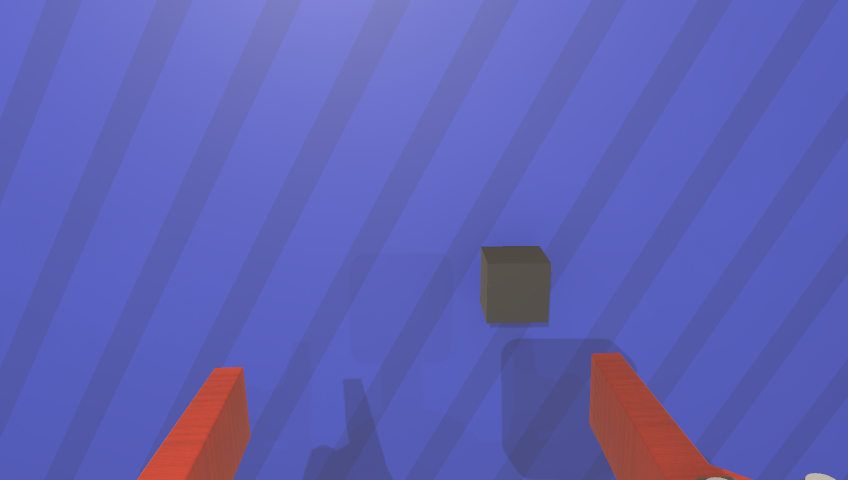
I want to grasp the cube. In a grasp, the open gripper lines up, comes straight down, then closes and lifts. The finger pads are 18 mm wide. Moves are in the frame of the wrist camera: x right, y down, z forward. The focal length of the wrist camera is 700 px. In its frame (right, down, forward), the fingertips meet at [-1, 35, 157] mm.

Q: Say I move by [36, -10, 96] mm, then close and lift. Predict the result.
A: The fingers miss it, and close on air.

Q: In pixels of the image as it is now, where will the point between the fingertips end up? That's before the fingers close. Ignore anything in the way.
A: [521, 308]

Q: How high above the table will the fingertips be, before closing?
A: 33 mm

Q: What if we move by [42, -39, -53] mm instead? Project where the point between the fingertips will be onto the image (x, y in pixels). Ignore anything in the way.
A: [700, 212]

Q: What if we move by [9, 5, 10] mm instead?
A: [459, 407]
